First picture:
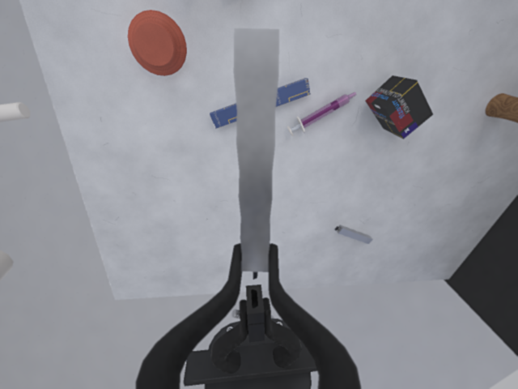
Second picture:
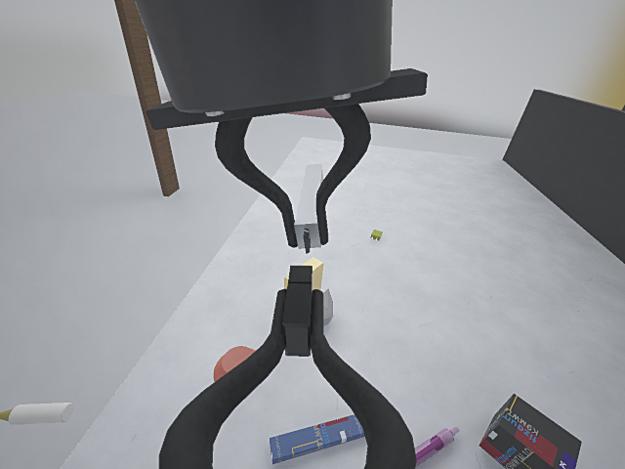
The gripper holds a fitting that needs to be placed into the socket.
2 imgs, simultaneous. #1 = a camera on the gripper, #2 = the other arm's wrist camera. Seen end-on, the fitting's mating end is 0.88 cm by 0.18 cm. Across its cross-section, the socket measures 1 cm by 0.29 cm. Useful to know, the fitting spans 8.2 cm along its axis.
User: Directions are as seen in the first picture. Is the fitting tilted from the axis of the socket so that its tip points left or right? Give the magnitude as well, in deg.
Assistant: Left, 1.7°
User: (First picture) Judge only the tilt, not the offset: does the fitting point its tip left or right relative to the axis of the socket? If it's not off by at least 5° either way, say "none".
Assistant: none
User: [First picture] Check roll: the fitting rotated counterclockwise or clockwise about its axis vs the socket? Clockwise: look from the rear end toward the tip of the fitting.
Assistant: Clockwise
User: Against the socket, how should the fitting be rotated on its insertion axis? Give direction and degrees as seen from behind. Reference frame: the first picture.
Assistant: Anticlockwise 7.0°
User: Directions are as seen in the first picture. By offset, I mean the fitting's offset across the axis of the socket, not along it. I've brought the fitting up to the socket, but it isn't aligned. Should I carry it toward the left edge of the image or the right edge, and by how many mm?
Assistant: The left edge, 1 mm
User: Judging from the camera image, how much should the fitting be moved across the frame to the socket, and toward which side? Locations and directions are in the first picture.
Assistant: 1 mm toward the left
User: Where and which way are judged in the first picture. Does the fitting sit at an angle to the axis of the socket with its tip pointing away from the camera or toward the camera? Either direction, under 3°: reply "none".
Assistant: none
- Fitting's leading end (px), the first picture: [255, 271]
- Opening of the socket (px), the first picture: [254, 298]
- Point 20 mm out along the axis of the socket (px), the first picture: [253, 269]
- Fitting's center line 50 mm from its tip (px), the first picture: [256, 159]
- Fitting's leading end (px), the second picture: [306, 246]
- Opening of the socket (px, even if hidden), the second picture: [301, 281]
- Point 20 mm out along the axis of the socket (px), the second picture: [304, 248]
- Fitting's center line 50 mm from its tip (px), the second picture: [312, 194]
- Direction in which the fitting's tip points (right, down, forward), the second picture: [-0.04, 0.56, -0.83]
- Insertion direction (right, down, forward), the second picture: [-0.01, 0.57, -0.82]
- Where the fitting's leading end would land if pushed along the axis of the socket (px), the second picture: [304, 279]
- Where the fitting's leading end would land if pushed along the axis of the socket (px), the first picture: [256, 300]
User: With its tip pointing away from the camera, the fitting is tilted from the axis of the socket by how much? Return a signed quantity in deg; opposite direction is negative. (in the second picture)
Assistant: -0.6
